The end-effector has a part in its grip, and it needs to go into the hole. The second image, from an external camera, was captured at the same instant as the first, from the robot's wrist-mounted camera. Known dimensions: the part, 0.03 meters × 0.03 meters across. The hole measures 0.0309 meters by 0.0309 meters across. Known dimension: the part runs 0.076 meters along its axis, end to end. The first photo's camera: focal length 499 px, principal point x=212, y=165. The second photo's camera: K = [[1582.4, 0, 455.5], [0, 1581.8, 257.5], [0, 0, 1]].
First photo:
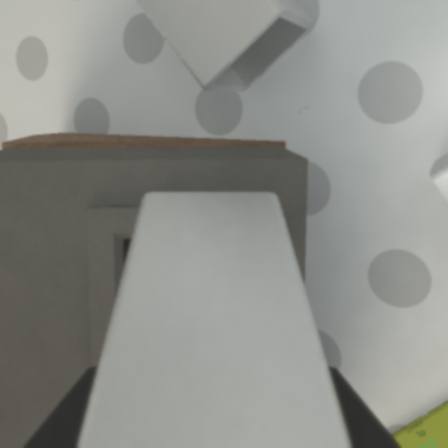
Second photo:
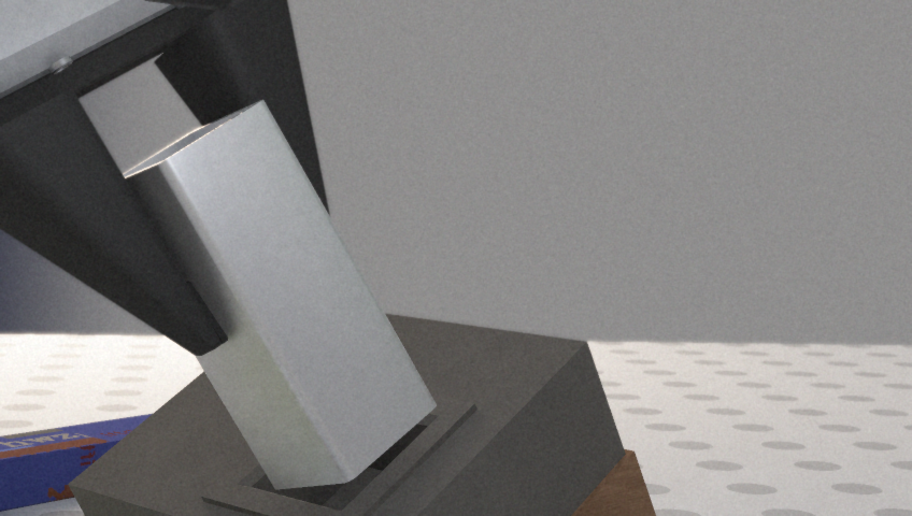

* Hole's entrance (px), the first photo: x=186, y=300
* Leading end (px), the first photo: x=210, y=251
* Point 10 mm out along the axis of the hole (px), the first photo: x=187, y=317
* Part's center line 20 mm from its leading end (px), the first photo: x=210, y=309
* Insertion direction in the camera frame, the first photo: [-0.06, -0.13, 0.99]
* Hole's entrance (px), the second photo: x=337, y=450
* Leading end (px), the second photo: x=355, y=446
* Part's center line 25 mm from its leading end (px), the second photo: x=298, y=350
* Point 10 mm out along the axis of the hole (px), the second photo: x=321, y=415
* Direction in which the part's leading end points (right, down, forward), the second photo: [0.47, 0.86, 0.21]
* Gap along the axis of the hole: 8.0 mm
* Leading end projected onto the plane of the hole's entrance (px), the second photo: x=367, y=475
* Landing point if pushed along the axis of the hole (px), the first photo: x=208, y=241
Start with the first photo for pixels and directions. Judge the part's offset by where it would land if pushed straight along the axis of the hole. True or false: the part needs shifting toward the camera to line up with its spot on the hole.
False
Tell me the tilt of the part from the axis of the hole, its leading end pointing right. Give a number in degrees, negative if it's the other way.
+4
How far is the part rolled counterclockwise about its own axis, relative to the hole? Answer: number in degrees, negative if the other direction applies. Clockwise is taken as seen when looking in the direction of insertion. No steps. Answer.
0
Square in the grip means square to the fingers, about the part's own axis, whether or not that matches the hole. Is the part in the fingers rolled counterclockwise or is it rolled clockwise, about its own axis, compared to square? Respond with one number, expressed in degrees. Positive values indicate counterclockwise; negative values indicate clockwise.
0
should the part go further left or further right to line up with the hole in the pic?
further left
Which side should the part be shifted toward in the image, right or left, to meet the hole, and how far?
Left, 6.8 mm
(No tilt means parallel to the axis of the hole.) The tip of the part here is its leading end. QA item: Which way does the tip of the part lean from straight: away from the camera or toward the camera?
The tip leans 15° toward the camera.
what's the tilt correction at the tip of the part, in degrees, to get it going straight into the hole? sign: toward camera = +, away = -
-15°
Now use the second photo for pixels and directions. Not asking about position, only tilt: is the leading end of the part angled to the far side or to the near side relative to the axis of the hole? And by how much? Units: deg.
15 degrees to the near side
